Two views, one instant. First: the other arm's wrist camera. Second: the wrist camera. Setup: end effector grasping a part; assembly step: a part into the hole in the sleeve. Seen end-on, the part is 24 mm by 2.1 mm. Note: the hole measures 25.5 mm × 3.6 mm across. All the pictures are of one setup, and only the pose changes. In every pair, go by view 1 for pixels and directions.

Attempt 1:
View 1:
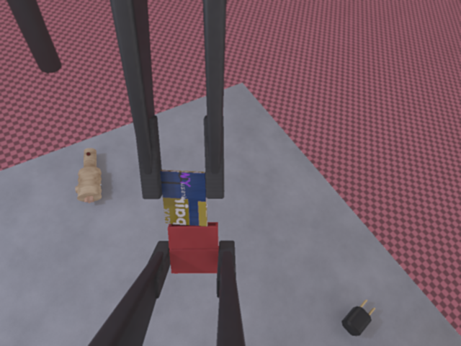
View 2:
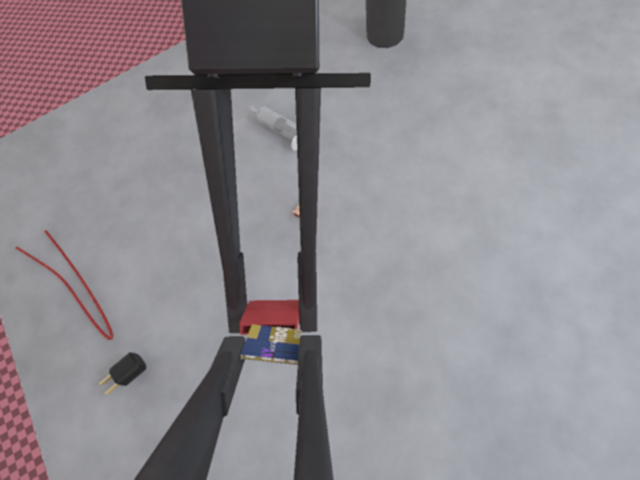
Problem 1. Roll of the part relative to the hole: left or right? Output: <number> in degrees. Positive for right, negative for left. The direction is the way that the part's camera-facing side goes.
-8
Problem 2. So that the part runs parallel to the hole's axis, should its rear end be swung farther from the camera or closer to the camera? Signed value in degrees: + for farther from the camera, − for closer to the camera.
2
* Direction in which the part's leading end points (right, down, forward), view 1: [0.00, 0.92, 0.38]

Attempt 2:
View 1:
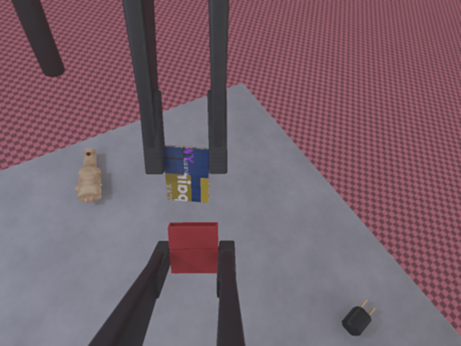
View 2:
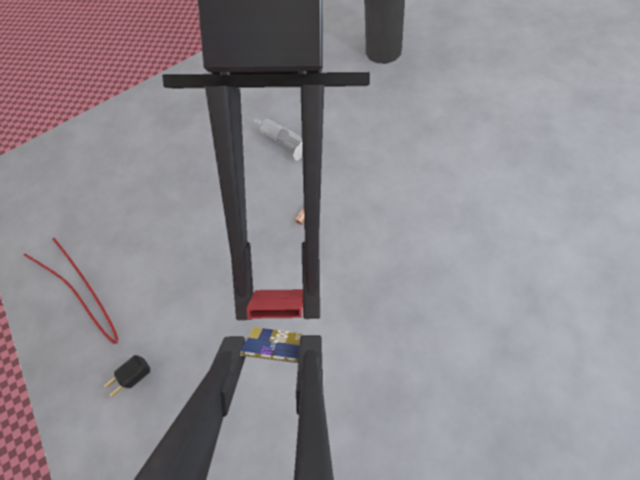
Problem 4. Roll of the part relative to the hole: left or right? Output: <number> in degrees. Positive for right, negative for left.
-8
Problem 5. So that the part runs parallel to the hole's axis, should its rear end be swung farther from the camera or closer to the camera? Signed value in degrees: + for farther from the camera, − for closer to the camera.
5
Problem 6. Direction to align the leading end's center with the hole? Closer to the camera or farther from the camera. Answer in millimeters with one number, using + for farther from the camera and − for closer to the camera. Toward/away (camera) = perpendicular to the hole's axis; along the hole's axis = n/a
-5.3
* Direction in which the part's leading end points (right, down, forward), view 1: [-0.02, 0.91, 0.42]

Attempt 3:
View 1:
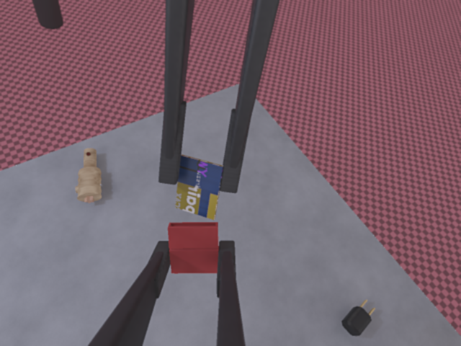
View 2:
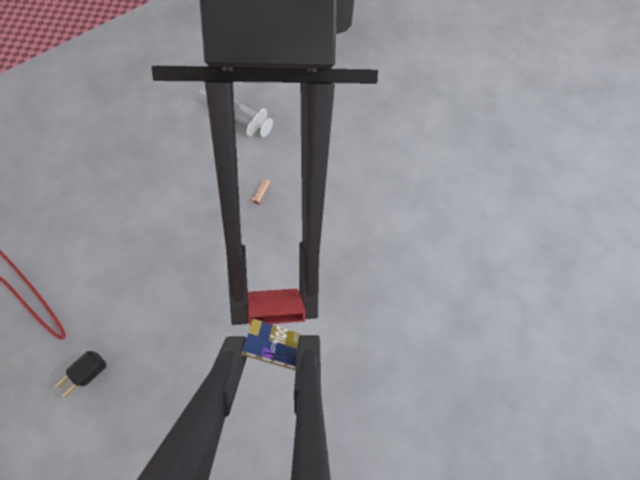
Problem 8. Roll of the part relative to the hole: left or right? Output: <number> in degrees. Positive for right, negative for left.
-19
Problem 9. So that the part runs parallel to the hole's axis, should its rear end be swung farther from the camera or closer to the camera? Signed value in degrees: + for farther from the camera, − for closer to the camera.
4
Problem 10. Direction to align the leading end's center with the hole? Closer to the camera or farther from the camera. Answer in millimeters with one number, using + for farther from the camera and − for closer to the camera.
-1.6
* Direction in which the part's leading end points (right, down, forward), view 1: [-0.16, 0.91, 0.38]

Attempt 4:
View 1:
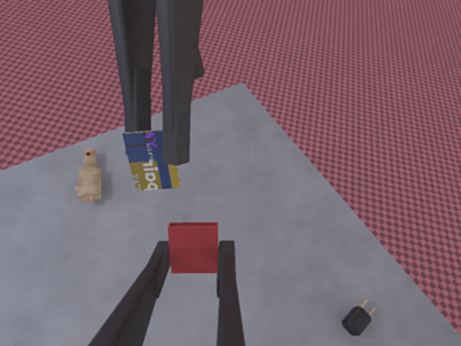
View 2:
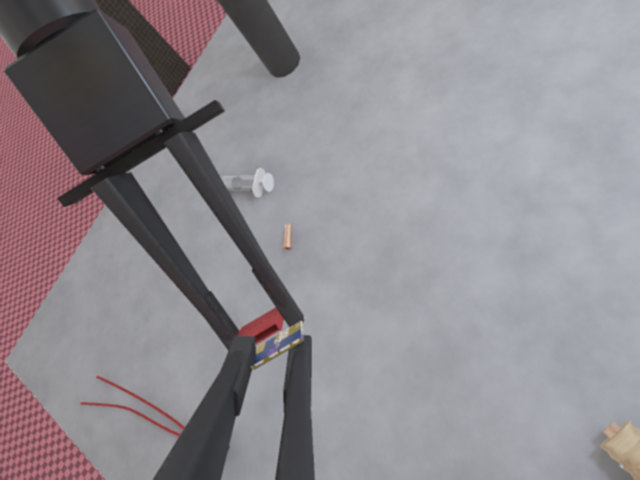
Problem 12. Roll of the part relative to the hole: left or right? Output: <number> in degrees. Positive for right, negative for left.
-1
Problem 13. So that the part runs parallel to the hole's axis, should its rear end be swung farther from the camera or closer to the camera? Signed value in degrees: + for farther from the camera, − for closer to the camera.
4
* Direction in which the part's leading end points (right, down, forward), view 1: [0.08, 0.90, 0.43]

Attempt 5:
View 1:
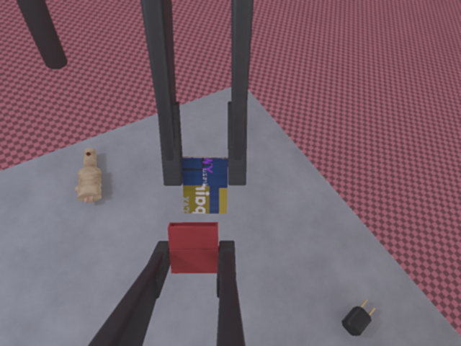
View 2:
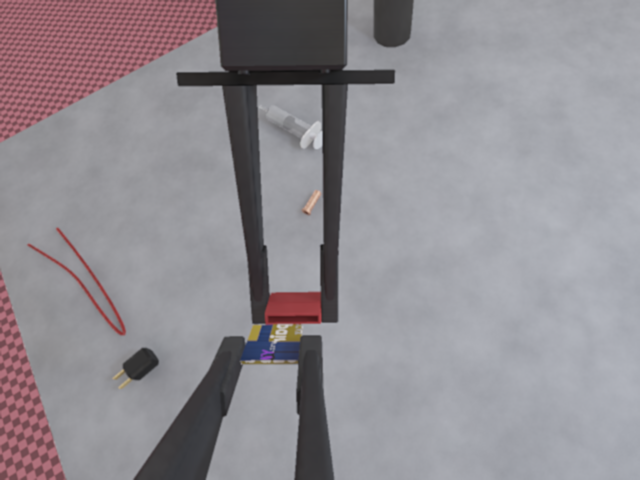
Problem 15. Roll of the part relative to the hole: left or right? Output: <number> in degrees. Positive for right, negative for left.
0
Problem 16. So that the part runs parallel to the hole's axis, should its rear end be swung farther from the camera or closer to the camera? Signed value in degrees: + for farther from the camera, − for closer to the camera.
-2
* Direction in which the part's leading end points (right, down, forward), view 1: [-0.02, 0.95, 0.31]
